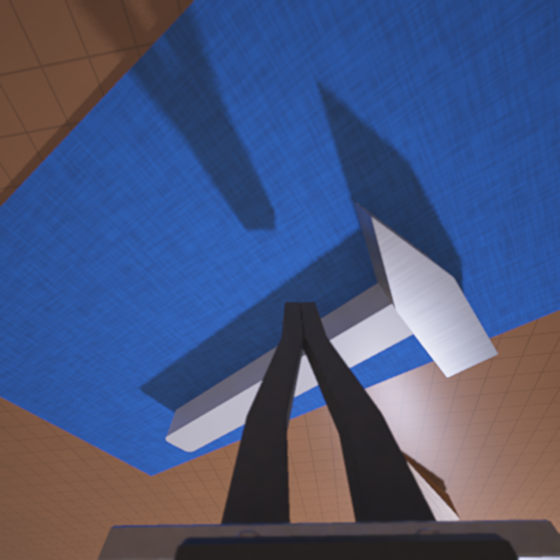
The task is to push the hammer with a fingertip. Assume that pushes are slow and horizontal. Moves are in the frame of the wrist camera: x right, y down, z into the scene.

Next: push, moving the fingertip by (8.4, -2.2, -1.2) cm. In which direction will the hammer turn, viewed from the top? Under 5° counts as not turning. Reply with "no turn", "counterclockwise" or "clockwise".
clockwise

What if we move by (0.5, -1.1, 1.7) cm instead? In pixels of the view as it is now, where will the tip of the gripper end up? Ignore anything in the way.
(306, 289)
